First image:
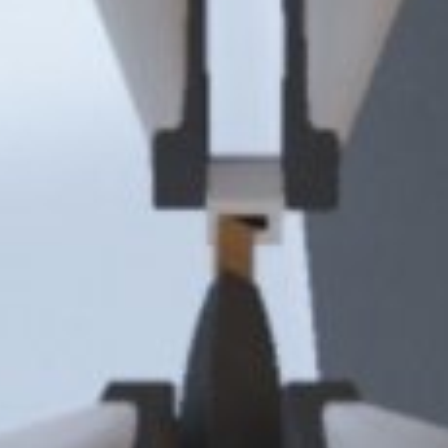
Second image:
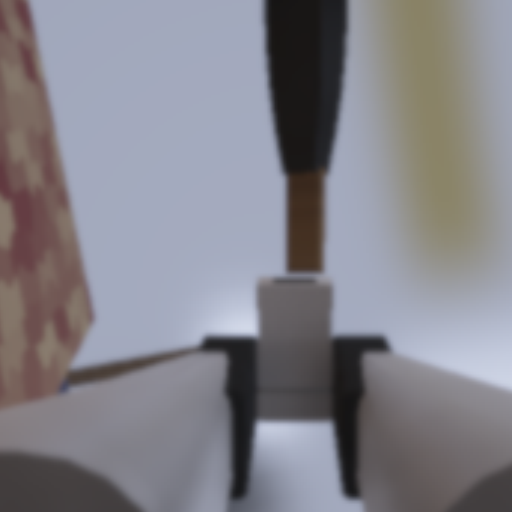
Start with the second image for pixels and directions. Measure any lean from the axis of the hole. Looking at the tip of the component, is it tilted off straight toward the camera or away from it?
Toward
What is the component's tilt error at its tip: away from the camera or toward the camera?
The tip is off by 12.3° toward the camera.
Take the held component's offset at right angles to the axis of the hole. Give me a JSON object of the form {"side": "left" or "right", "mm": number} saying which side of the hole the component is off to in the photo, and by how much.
{"side": "right", "mm": 1.8}
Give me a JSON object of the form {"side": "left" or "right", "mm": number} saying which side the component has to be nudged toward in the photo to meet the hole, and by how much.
{"side": "left", "mm": 1.8}
